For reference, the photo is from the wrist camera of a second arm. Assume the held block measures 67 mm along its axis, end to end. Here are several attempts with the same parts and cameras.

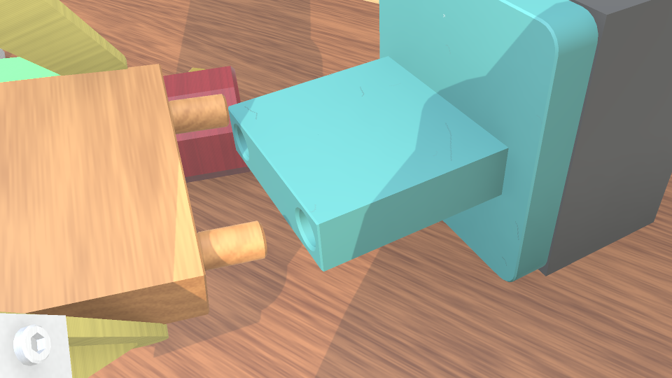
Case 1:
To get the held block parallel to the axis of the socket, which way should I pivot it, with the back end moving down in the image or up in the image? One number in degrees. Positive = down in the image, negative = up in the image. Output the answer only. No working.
+10
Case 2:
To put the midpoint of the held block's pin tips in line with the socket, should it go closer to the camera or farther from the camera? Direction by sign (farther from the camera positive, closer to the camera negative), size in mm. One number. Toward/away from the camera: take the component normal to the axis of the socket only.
+5.6
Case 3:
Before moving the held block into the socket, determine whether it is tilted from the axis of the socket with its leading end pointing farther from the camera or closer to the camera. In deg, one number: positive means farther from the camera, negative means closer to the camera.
-4
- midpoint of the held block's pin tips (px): (243, 169)
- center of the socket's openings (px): (270, 182)
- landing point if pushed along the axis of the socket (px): (268, 160)
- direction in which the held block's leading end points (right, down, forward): [0.95, -0.17, 0.27]
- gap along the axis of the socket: 6.4 mm

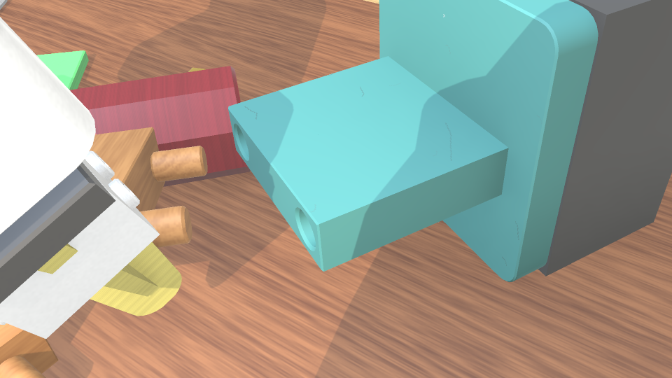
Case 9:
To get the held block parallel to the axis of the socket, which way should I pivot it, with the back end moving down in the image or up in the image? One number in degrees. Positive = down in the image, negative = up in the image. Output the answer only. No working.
+12
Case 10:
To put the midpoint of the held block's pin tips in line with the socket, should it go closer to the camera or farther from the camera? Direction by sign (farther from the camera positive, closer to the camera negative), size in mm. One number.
-5.9
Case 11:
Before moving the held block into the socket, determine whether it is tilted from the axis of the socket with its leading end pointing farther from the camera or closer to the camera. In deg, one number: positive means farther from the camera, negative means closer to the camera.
-17
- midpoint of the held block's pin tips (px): (197, 188)
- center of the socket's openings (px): (270, 182)
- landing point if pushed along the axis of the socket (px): (258, 166)
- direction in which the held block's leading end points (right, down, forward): [0.99, -0.14, 0.05]
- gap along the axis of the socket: 16.3 mm

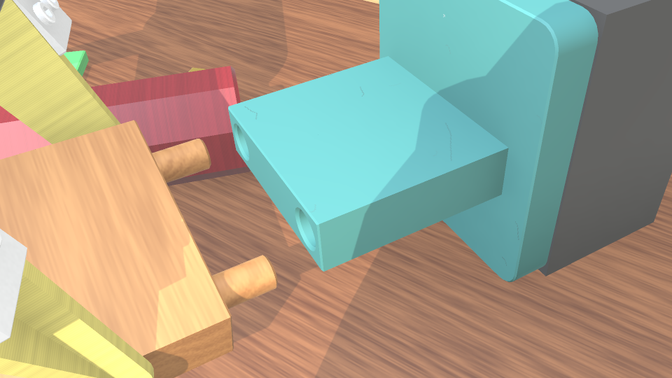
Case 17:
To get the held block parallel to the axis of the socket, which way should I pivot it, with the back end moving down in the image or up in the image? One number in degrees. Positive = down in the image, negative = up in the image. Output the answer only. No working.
0
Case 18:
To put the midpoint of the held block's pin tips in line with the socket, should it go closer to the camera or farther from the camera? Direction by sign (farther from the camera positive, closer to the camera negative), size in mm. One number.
-3.2
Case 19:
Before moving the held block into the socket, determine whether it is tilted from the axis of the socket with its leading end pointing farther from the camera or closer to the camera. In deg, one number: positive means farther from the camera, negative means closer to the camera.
+2
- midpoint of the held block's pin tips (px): (236, 208)
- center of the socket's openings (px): (270, 182)
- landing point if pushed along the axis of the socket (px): (271, 194)
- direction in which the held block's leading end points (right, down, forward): [0.87, -0.33, 0.37]
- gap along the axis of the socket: 9.5 mm

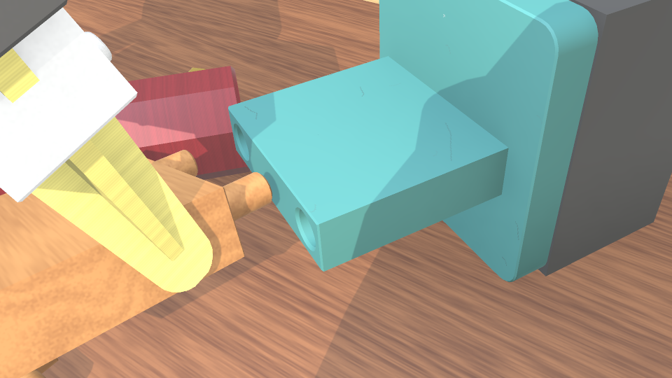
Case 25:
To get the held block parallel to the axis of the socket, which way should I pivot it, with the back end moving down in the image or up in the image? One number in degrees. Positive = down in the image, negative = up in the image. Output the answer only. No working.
-5
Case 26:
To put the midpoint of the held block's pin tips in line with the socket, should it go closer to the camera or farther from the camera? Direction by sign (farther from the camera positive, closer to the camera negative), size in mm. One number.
-12.5
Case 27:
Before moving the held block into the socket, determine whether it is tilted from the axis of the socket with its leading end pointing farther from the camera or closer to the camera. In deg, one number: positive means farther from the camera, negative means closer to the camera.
+12
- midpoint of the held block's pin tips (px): (224, 173)
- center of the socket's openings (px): (270, 182)
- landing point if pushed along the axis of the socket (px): (251, 163)
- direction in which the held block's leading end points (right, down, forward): [0.76, -0.39, 0.52]
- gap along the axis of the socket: 7.7 mm

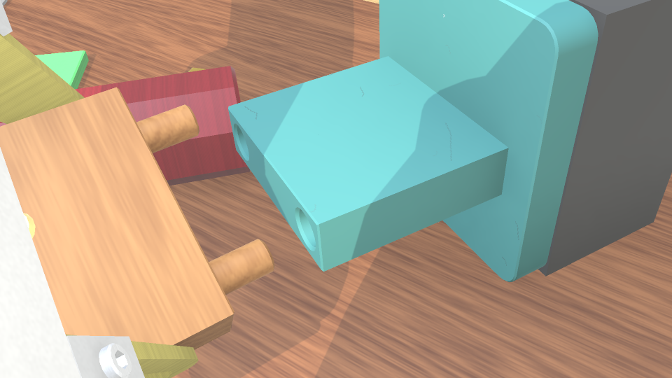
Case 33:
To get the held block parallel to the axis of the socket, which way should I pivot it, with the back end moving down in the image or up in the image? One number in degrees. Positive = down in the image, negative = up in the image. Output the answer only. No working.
-3
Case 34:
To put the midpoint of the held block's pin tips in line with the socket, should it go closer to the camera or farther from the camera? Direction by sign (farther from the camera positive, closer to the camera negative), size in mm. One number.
+0.6
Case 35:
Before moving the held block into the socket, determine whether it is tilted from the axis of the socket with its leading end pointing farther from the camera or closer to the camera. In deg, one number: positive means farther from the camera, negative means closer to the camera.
+3
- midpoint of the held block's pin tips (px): (228, 184)
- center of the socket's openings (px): (270, 182)
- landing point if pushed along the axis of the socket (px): (266, 170)
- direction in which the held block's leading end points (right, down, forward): [0.84, -0.39, 0.37]
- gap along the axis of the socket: 9.9 mm

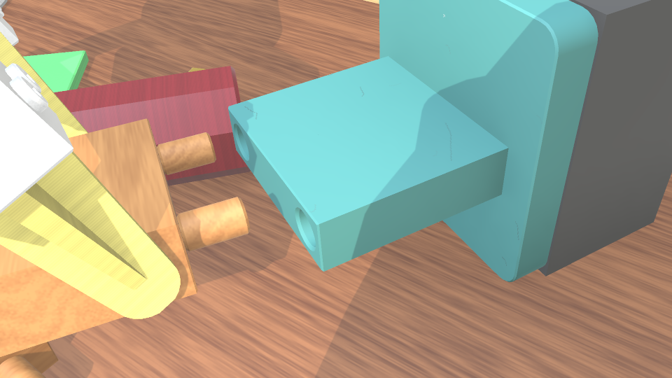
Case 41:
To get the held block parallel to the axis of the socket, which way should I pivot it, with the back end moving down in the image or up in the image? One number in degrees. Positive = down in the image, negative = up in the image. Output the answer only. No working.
+4
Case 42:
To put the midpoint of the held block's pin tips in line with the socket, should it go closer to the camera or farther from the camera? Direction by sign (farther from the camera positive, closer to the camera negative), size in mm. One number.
-0.3
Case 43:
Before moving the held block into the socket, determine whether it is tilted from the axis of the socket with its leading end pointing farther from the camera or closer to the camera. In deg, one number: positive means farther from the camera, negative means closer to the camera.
-5
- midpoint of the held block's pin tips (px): (227, 176)
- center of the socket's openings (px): (270, 182)
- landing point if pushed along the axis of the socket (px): (263, 163)
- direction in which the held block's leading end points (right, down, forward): [0.93, -0.28, 0.25]
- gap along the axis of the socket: 9.5 mm

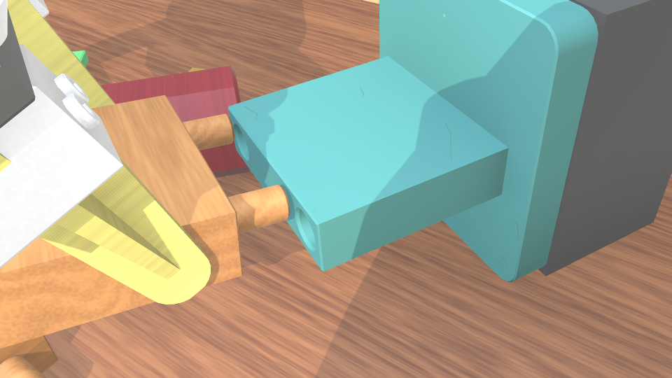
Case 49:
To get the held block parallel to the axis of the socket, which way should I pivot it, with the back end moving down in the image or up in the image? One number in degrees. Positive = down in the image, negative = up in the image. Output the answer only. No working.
+6
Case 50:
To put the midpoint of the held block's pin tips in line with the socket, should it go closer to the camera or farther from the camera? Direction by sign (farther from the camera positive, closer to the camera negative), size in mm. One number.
-3.6
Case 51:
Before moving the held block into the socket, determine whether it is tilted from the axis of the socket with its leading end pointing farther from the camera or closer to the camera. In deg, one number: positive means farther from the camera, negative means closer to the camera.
+2
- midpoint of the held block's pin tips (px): (254, 161)
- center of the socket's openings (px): (270, 182)
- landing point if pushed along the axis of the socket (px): (258, 160)
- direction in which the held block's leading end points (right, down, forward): [0.90, -0.23, 0.37]
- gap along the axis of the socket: 1.1 mm

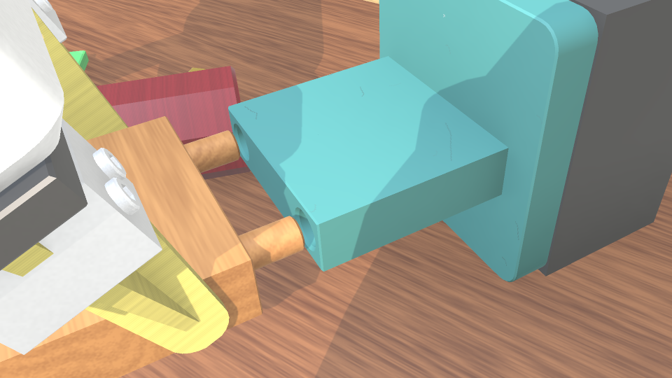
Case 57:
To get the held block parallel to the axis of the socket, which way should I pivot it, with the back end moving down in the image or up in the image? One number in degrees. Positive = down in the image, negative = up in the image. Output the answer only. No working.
0
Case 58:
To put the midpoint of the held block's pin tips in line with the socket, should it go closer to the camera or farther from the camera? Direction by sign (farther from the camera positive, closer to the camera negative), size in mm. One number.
0.0
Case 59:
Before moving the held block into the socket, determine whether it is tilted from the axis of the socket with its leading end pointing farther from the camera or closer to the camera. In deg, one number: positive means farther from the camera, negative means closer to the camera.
0
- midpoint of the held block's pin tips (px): (263, 184)
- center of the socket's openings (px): (270, 182)
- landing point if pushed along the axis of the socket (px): (270, 182)
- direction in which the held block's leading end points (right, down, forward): [0.88, -0.34, 0.34]
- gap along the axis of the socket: 1.8 mm
